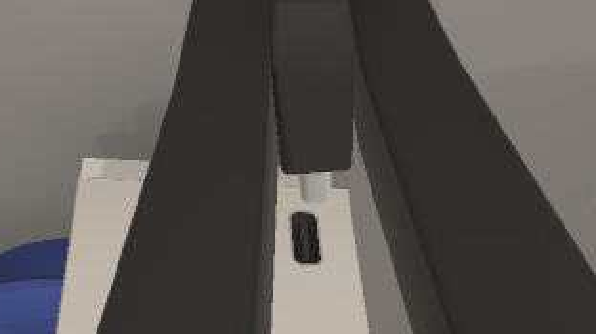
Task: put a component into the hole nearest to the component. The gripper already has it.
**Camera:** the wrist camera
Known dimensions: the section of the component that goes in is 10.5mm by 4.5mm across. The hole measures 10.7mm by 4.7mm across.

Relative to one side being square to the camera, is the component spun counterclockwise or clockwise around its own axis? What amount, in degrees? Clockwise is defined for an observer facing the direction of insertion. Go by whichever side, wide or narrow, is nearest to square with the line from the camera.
3° counterclockwise
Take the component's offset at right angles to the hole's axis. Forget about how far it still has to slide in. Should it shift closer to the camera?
No
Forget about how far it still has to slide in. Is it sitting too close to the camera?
Yes
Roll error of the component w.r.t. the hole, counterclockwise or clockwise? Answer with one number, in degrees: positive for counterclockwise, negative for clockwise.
0
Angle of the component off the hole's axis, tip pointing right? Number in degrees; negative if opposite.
11
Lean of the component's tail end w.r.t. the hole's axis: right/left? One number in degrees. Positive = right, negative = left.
-11
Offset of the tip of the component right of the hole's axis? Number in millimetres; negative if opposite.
-2
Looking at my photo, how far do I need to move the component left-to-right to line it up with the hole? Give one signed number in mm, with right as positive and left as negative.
+2 mm
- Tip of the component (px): [313, 175]
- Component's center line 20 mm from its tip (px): [309, 83]
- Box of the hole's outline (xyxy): [291, 212, 320, 264]
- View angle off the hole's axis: 33°
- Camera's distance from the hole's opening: 13.4 cm
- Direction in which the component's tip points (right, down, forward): [0.09, 0.66, 0.75]
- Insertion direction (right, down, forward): [-0.12, 0.65, 0.75]
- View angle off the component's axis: 36°
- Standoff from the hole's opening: 24 mm
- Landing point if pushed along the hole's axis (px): [288, 256]
